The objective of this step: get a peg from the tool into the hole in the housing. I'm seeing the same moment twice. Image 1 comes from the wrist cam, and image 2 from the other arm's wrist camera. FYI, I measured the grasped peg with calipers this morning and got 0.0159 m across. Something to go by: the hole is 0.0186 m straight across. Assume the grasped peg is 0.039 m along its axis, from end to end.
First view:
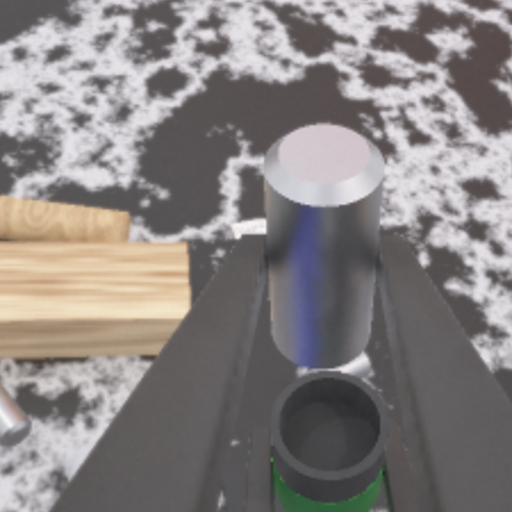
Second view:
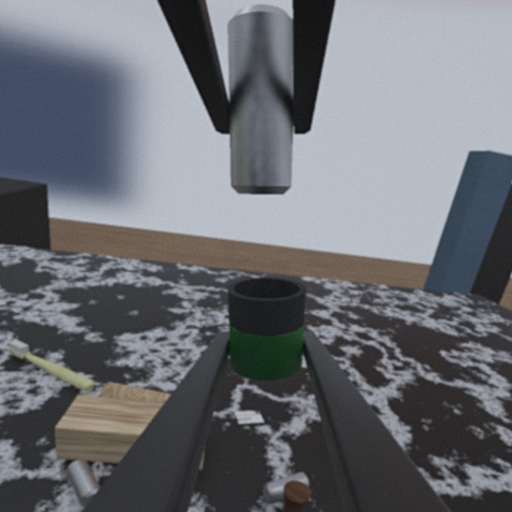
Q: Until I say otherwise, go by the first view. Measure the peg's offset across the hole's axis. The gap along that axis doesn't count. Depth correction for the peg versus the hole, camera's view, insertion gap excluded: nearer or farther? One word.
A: nearer

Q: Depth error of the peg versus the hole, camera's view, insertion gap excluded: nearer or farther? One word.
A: farther

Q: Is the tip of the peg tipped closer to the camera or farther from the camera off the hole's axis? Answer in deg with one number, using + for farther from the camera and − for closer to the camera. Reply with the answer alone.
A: -4

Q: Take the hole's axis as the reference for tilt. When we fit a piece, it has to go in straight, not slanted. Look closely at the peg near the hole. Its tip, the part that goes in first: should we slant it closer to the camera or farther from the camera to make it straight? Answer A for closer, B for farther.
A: B

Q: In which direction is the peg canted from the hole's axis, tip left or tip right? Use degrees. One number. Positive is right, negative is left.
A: 0
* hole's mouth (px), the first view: (329, 422)
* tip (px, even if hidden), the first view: (321, 335)
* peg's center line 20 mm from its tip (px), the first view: (322, 251)
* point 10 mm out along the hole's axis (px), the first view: (330, 395)
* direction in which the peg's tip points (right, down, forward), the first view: [0.00, 0.72, 0.70]
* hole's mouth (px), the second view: (266, 287)
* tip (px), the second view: (261, 194)
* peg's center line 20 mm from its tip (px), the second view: (261, 108)
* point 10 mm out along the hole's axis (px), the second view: (267, 252)
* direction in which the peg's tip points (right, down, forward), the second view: [-0.01, 0.95, 0.33]
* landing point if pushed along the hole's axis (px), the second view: (260, 285)
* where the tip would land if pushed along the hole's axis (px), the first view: (319, 410)

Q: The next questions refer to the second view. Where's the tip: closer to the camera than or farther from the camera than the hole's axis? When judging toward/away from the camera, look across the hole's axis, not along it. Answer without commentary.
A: farther

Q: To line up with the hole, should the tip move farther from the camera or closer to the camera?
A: closer
